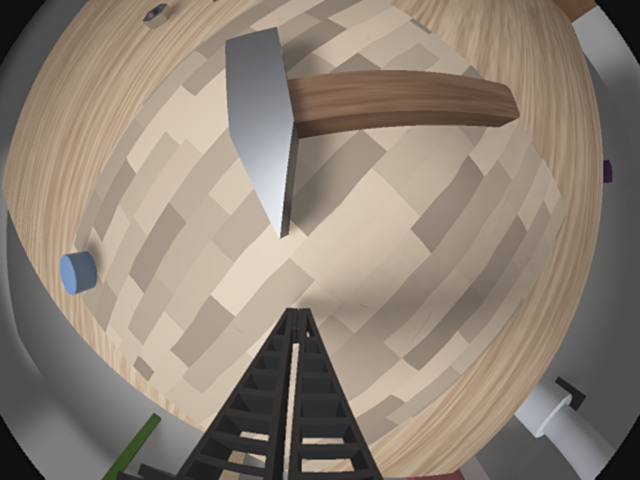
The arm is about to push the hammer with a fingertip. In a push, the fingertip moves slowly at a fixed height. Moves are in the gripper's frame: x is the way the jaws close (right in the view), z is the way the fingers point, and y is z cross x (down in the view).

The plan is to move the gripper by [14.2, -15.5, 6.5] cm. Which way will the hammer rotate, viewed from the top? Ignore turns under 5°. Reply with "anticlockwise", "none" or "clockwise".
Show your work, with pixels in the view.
The push goes from [298, 316] to [492, 82].
In the view, it goes mostly up.
The center of mass is at [276, 104]. Projected to the push's height, it's at [279, 112].
The push's line passes right of the center of mass.
Pushing up, right of the center of mass, turns it counterclockwise.
Answer: anticlockwise

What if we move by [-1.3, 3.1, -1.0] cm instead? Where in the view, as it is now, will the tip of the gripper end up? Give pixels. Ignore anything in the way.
[279, 358]

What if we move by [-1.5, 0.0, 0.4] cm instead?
[273, 309]

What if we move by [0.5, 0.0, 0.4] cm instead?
[308, 312]
